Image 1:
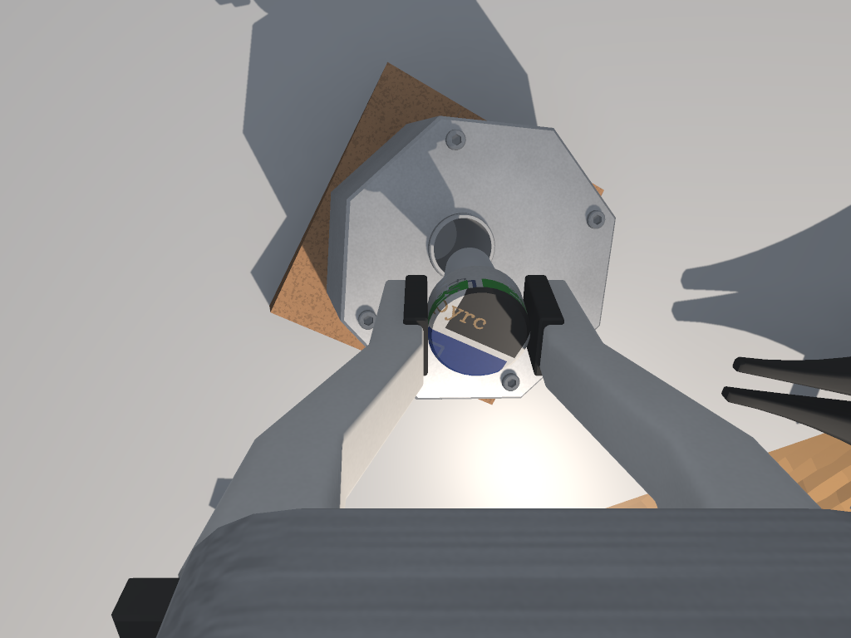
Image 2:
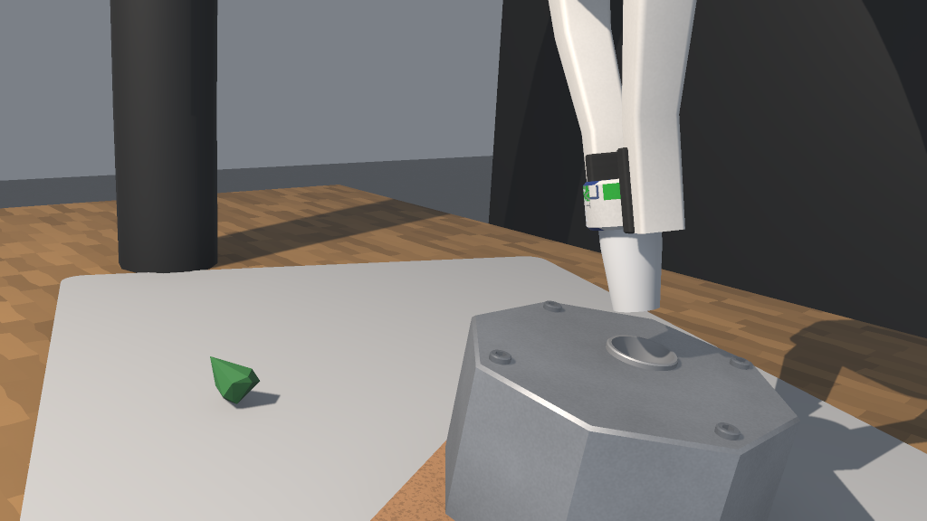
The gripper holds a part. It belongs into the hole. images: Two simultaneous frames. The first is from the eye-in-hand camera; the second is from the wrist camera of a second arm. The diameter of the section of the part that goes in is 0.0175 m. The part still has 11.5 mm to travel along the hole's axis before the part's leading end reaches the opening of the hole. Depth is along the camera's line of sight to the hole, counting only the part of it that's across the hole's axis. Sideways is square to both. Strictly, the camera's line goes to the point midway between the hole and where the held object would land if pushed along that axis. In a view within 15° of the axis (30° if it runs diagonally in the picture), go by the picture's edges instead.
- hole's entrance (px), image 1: [462, 248]
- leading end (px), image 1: [468, 268]
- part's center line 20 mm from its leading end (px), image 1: [473, 300]
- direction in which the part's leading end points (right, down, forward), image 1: [0.00, -0.48, 0.88]
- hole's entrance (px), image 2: [642, 349]
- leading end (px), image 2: [636, 308]
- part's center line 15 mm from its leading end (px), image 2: [632, 256]
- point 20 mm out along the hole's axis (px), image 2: [659, 285]
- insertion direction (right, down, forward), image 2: [-0.19, 0.94, 0.28]
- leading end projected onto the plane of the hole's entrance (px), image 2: [626, 344]
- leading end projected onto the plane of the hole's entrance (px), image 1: [456, 262]

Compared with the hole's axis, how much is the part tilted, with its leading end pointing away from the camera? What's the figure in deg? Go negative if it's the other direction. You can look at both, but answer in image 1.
6

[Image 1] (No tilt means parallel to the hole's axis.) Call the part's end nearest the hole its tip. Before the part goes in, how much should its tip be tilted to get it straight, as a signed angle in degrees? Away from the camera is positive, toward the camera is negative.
-6°

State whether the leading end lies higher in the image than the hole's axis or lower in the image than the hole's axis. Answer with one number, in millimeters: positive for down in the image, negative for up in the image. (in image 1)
4.7

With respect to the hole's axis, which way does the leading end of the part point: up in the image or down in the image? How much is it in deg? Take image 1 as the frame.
up, 19 degrees

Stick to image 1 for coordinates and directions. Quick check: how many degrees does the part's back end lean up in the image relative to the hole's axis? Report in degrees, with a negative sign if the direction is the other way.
-19

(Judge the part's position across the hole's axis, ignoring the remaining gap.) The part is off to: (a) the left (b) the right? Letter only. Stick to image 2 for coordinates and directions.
a

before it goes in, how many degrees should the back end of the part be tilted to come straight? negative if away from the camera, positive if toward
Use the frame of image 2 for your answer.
+7°

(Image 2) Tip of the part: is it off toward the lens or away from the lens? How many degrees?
Toward the lens, 7°
